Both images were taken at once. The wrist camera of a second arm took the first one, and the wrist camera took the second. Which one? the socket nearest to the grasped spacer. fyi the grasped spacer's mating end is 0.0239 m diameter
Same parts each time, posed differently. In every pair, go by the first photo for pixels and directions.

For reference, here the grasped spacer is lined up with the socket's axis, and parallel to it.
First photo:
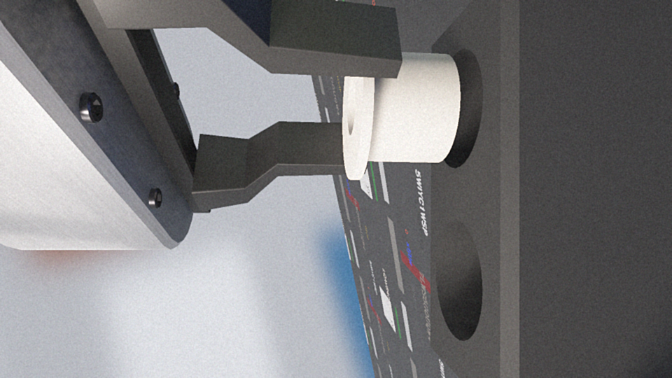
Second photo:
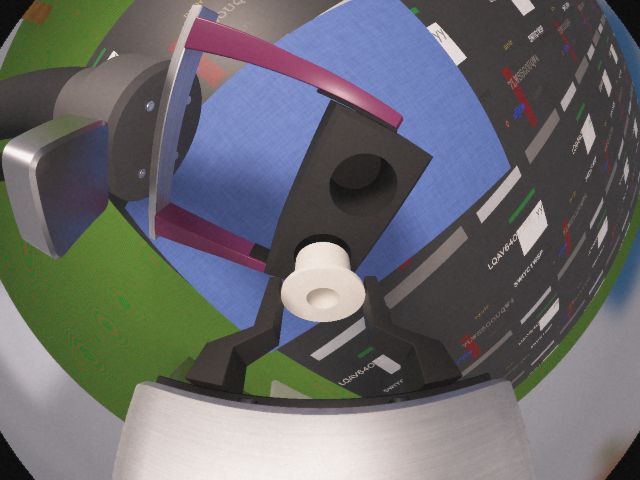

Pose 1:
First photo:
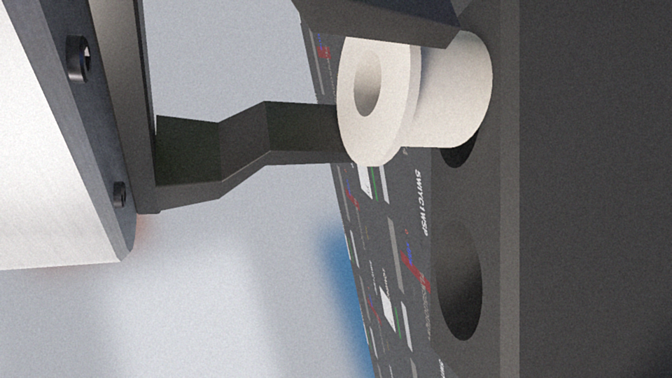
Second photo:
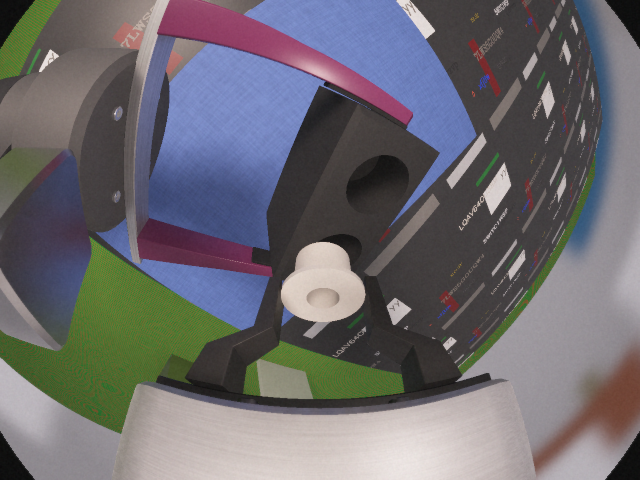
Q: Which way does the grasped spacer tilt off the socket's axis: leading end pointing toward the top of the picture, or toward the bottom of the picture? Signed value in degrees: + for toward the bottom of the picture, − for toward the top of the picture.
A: +2

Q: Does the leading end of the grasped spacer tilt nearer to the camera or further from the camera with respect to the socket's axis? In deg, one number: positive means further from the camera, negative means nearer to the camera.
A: +15

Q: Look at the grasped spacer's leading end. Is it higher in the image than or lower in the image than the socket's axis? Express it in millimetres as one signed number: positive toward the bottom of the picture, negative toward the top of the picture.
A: -4.1

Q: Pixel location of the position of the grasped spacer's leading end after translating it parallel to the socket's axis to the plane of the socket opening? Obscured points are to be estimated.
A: (467, 91)

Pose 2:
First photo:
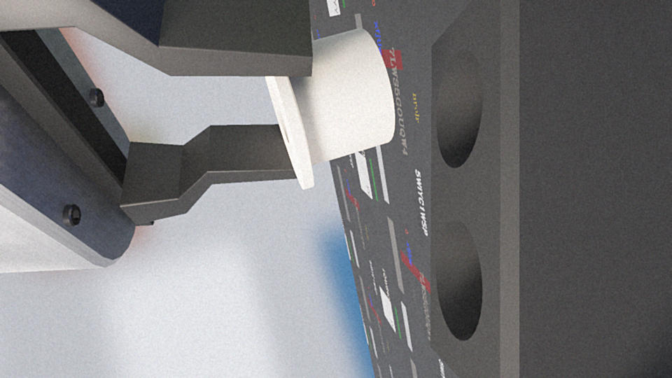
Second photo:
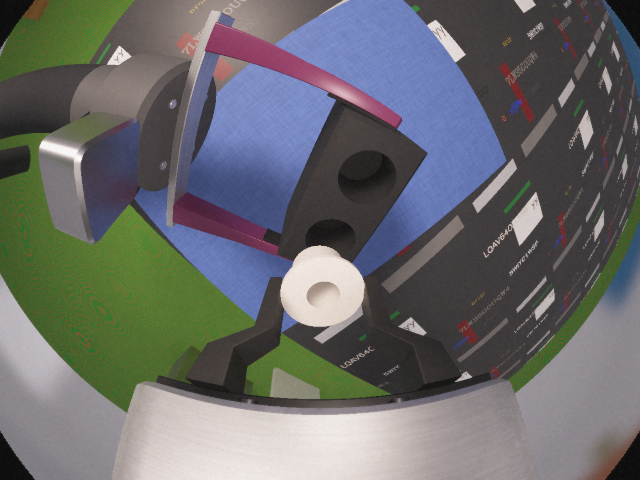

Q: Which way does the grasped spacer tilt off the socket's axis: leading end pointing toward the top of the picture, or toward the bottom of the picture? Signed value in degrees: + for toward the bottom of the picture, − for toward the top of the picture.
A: -17

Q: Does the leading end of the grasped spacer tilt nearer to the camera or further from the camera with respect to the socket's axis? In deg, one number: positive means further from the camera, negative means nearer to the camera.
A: +6

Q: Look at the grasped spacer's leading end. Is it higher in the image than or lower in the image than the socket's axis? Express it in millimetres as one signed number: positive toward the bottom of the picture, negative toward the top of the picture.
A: -4.2

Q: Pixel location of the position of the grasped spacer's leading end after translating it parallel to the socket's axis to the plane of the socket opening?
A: (466, 91)

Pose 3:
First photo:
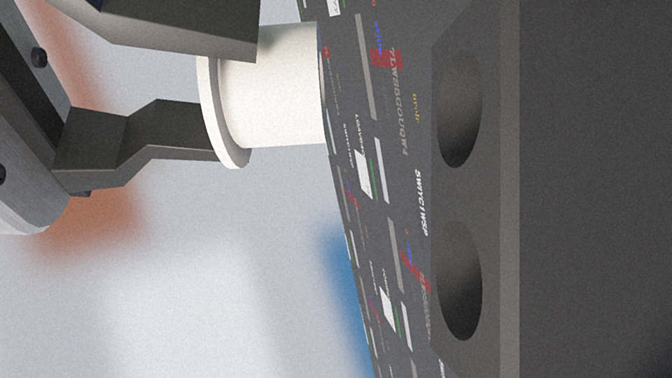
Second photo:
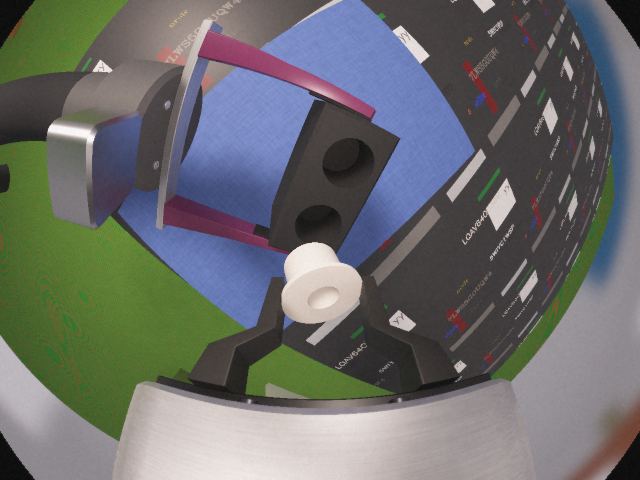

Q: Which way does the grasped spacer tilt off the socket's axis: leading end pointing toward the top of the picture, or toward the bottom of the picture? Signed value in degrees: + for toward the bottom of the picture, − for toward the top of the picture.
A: -6

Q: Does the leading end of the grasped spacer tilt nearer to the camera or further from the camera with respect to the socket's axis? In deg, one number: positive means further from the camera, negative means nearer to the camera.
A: -7

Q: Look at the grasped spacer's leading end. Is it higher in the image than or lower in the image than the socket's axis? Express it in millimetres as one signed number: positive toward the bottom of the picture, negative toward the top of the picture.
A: -4.5

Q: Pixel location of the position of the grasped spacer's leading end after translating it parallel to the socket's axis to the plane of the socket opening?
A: (468, 89)

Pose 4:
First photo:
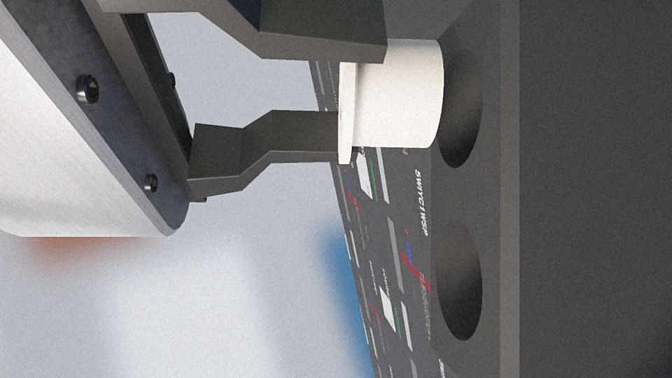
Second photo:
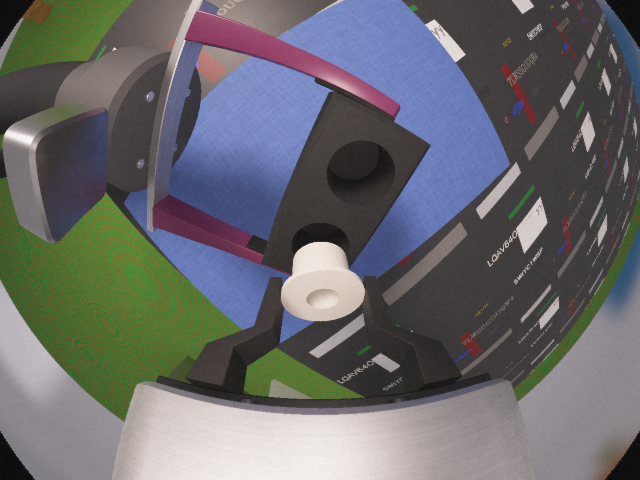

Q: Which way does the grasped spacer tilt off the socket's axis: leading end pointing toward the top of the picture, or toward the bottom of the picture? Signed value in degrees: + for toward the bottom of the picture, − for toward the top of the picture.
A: -1

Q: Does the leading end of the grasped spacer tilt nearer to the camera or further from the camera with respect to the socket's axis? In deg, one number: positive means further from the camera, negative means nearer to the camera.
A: -4

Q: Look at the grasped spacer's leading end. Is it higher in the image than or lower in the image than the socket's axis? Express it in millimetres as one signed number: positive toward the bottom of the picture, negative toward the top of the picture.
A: -3.1

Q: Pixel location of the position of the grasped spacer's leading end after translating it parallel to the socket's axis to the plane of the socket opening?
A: (454, 96)
